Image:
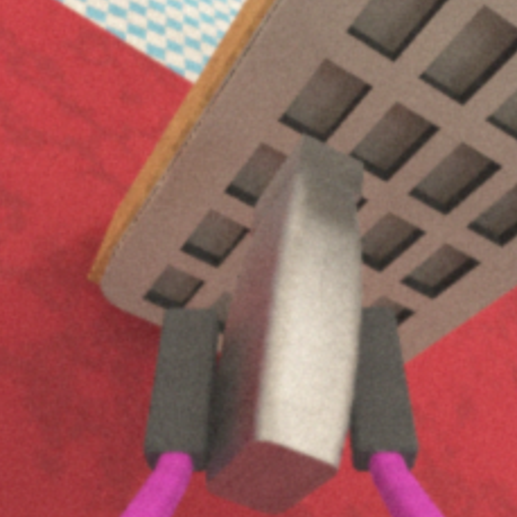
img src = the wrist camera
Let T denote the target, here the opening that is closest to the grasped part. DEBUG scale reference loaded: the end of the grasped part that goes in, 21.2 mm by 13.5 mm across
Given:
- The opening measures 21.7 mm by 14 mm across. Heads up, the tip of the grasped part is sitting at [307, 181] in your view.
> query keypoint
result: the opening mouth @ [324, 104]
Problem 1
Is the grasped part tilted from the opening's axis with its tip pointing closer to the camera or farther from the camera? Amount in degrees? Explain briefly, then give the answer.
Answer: If it were straight, the grasped part would be seen about 39° from end-on
It's seen about 39° from end-on
Its rear end leans 39 - 39 = 0°
=> 0°

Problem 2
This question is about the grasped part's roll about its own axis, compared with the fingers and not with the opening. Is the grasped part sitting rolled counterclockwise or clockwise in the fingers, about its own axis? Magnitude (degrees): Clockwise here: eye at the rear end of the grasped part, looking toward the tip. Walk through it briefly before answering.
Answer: Across its tip, its midline runs from [280, 168] to [334, 194]
Square in the fingers, that would run from [277, 179] to [339, 183]
So it's rolled about 28° clockwise
=> clockwise, 28°

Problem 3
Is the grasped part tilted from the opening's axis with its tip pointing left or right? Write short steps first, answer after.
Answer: Tip at [307, 181]
50 mm back along its center line: [280, 392]
If it were straight, that would be at [291, 395]
The difference has a component of 11.9 px left
At about 6.79 px/mm, that's 11.9 / 6.79 = 1.8 mm
Its rear end leans asin(1.8 / 50) = 2° that way, so its tip points right
=> right

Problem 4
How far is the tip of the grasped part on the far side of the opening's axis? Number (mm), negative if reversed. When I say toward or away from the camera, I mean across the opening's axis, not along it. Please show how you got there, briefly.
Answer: Tip at [307, 181], opening at [324, 104]
Gap along the axis ≈ 33.6 mm
Pushed straight in, it lands at [314, 95]
Its miss has a component of 8.9 px closer to the camera
Scale that way ≈ 3.47 px/mm
Offset = 8.9 / 3.47 = 2.6 mm
=> -2.6

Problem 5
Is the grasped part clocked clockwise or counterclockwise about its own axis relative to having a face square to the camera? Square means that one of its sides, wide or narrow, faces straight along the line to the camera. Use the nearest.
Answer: clockwise

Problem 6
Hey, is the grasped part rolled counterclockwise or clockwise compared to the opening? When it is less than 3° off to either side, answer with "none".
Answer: counterclockwise

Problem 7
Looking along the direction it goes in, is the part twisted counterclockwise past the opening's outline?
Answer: Yes.

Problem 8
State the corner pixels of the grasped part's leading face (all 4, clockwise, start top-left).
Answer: [304, 133], [360, 161], [311, 224], [259, 199]

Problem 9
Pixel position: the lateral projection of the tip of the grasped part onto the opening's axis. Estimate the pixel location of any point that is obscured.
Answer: [319, 191]
